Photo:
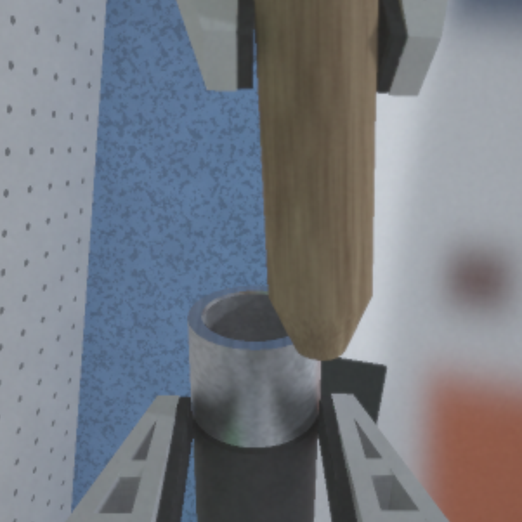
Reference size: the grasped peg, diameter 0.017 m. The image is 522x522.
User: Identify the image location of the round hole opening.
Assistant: [255, 313]
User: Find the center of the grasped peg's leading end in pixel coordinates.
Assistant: [320, 346]
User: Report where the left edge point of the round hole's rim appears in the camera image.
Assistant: [204, 311]
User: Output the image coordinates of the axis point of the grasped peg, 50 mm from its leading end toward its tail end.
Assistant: [315, 32]
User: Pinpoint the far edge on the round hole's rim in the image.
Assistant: [258, 291]
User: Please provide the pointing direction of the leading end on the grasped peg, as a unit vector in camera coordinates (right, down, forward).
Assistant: [0.05, 0.96, 0.29]
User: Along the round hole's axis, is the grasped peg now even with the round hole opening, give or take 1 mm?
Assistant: Yes
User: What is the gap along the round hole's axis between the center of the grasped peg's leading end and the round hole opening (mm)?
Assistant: 0 mm
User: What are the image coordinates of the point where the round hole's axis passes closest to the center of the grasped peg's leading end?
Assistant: [255, 311]
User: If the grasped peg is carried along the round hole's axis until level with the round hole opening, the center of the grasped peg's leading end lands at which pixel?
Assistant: [320, 348]
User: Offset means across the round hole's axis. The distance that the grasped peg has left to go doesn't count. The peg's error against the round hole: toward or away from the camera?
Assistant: Toward
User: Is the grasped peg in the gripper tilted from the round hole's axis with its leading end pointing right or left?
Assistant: Right
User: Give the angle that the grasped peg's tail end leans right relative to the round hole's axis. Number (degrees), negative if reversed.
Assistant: -3
